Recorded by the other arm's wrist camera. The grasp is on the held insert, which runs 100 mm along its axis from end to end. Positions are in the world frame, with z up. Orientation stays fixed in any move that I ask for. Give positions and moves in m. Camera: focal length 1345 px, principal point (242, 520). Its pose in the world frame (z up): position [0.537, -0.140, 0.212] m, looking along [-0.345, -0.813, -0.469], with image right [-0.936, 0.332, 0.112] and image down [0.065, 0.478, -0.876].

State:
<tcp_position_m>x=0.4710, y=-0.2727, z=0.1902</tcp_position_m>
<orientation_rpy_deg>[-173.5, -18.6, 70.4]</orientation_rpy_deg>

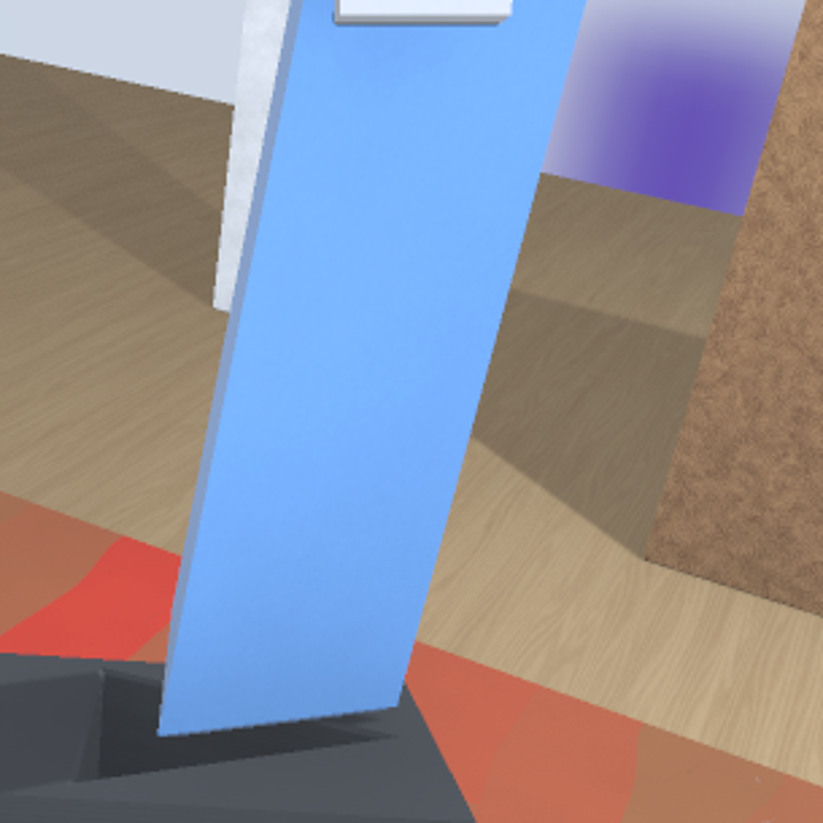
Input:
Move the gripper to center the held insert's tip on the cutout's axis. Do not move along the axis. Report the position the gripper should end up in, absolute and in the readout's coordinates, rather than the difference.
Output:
x=0.4791, y=-0.2680, z=0.1924
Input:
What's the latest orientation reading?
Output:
[-173.5, -18.6, 70.4]
